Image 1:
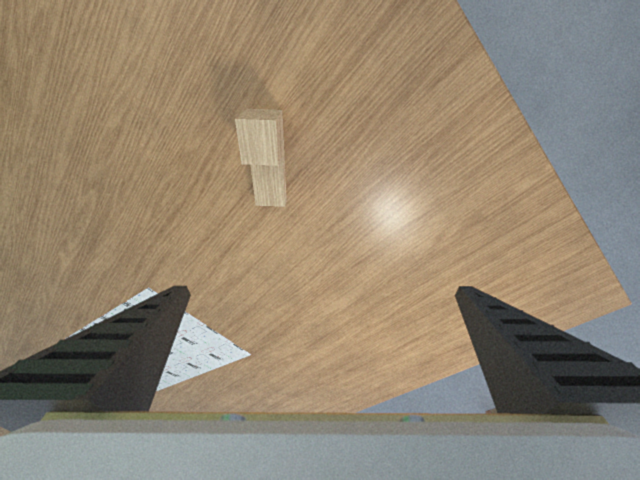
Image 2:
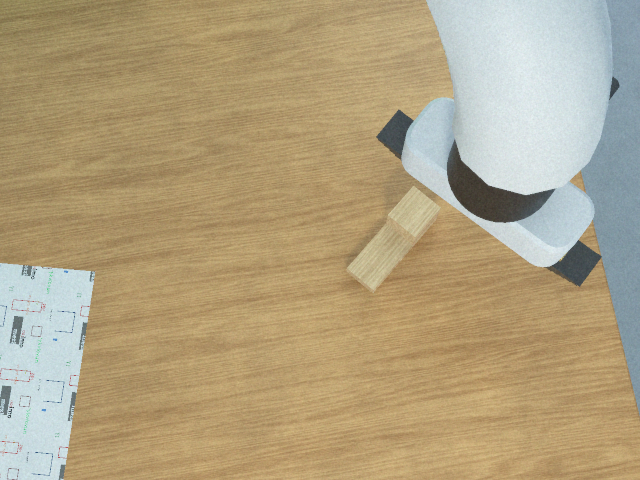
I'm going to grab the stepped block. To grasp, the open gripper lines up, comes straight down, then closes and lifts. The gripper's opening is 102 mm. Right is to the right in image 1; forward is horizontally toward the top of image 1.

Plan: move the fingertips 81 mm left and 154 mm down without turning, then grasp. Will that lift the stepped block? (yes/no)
yes
